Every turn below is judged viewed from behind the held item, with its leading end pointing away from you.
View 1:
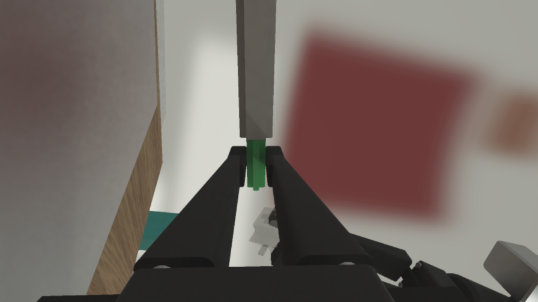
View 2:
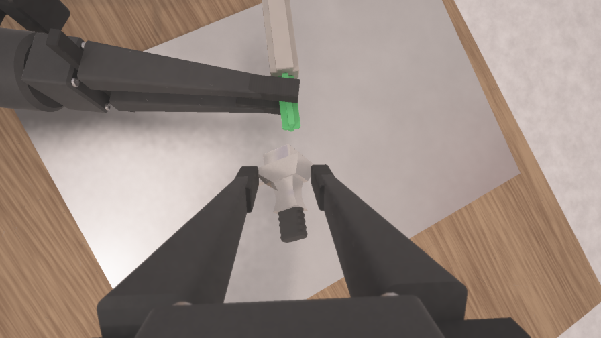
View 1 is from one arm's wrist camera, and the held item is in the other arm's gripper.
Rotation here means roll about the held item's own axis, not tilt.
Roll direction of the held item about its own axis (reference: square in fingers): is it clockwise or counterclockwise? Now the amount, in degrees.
30° counterclockwise

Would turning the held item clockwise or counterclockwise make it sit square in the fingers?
Clockwise
